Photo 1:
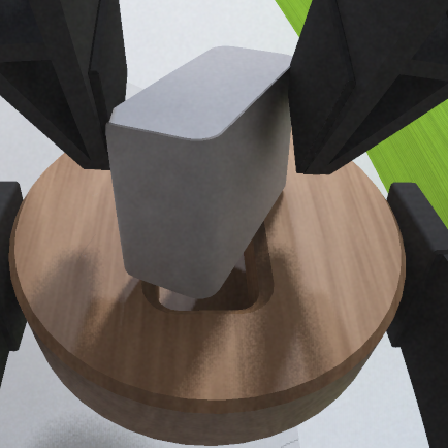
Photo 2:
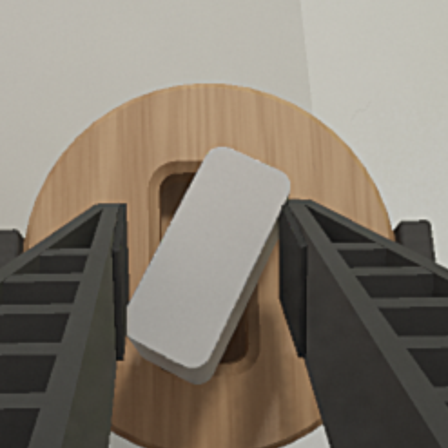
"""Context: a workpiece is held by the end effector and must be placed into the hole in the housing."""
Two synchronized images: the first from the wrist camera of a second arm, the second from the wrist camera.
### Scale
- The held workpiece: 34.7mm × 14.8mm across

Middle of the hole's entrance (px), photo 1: [205, 215]
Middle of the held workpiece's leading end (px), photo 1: [214, 219]
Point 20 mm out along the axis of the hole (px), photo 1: [209, 117]
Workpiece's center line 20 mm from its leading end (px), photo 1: [215, 104]
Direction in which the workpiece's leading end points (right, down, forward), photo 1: [0.03, 0.80, 0.60]
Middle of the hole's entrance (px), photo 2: [202, 265]
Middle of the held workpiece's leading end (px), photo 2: [210, 283]
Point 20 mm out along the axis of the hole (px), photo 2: [203, 255]
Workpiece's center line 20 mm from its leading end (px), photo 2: [208, 257]
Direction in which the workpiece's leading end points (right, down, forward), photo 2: [0.09, 0.37, 0.93]
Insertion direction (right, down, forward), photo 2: [0.06, 0.22, 0.97]
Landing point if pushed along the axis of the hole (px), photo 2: [210, 284]
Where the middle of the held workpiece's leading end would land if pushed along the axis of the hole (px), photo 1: [213, 231]

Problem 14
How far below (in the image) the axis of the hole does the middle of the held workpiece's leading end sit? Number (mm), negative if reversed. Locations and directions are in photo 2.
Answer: +3.6

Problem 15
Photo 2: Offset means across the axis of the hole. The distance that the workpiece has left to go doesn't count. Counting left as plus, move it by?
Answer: 1.4 mm

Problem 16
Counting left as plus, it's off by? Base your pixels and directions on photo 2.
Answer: -1.4 mm

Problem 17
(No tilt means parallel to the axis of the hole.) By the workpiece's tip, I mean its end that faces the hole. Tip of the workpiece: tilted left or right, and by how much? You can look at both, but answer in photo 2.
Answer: Right by 2°

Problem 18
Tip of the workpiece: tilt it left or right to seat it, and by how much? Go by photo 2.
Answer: Left by 2°

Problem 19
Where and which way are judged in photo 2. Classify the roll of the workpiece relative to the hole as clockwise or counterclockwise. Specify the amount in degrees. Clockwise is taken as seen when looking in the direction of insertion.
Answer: Clockwise, 28 degrees

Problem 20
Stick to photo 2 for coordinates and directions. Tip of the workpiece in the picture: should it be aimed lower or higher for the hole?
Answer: higher

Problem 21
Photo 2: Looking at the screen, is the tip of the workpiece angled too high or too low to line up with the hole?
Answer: Too low

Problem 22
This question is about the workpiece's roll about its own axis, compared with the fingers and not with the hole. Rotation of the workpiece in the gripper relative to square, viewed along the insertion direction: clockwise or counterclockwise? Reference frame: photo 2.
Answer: Clockwise

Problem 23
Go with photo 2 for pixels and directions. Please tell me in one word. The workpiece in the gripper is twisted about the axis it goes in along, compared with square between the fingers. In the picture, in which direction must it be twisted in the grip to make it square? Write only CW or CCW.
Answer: CCW

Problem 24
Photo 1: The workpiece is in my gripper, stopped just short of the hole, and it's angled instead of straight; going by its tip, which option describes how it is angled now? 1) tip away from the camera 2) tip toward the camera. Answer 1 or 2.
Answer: 2

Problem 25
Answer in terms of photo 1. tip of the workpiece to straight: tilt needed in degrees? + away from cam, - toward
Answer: +9°
